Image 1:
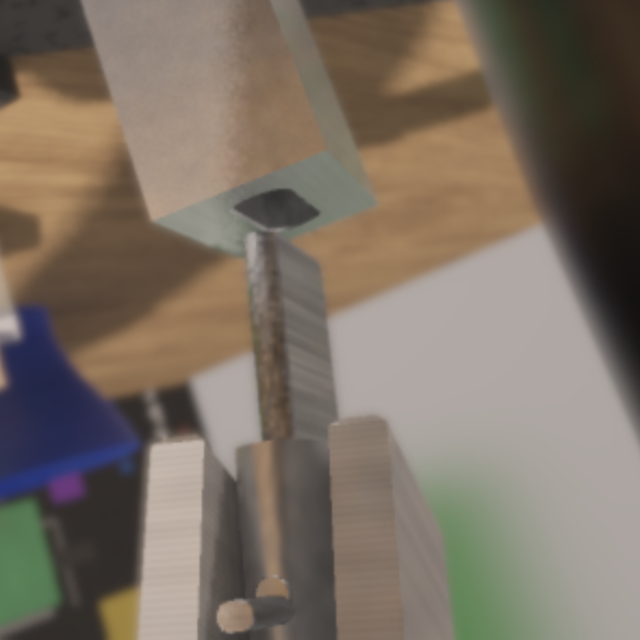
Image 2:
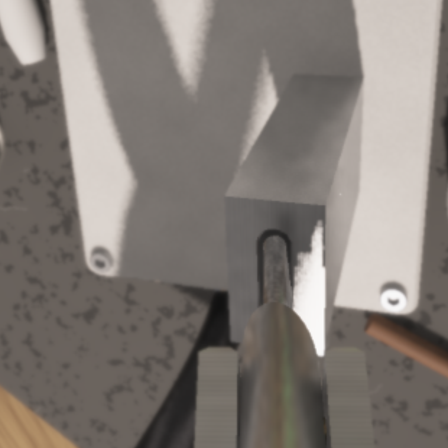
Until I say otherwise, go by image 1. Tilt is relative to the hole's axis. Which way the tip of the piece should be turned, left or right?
It should be turned to the left.
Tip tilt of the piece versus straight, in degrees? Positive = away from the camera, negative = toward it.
+5°
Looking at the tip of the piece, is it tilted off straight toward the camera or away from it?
Away
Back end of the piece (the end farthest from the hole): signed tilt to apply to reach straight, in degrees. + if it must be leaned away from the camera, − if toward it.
5°
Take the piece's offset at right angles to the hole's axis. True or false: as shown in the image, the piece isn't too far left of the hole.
False
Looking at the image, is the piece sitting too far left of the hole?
Yes
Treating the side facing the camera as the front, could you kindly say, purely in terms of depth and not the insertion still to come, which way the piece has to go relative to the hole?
Toward the front
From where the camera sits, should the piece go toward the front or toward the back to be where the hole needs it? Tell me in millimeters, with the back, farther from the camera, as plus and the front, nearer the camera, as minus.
-2.9 mm
